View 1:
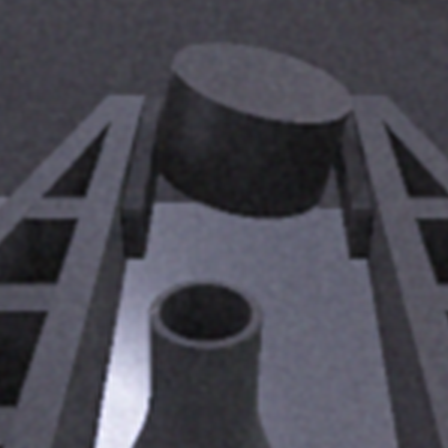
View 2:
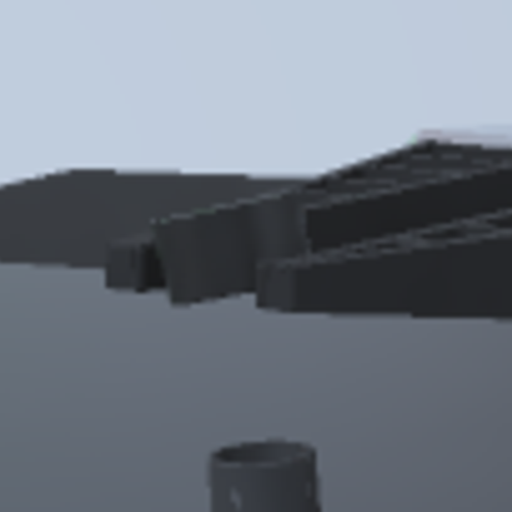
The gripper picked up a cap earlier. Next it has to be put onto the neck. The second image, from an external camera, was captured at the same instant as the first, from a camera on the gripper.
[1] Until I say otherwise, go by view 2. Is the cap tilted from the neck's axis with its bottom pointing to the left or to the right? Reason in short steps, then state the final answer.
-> Bottom at (243, 290)
10 mm back along its center line: (228, 228)
If it were straight, that would be at (237, 227)
The difference has a component of 9.1 px to the left
At about 6.54 px/mm, that's 9.1 / 6.54 = 1.4 mm
Its back end leans asin(1.4 / 10) = 8° that way, so its bottom points to the right
So: Right
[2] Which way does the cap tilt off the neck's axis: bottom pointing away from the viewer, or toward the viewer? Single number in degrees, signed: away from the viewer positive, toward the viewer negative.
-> -7
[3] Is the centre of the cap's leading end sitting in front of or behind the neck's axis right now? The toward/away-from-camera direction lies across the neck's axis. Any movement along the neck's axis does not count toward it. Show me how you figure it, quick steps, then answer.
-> View 2: bottom at (243, 290), neck at (261, 453)
View 1: bottom at (238, 172), neck at (205, 311)
Let g be the gap along the axis, d the offset away from view 2's camera, and s the offset to the right in view 2
s ≈ -0.6 mm
In view 2 it looks 25.4 mm out along the axis: 0.97 g + 0.23 d = 25.4
In view 1 it looks 17.8 mm out along the axis: 0.79 g - 0.46 d - 0.39 s = 17.8
Solving: g = 25.0 mm, d = 4.8 mm
So: Behind
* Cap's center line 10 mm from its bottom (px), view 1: (256, 103)
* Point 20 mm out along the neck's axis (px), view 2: (250, 327)
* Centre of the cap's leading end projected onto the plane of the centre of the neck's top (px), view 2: (256, 446)
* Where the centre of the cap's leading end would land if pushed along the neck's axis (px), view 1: (231, 327)
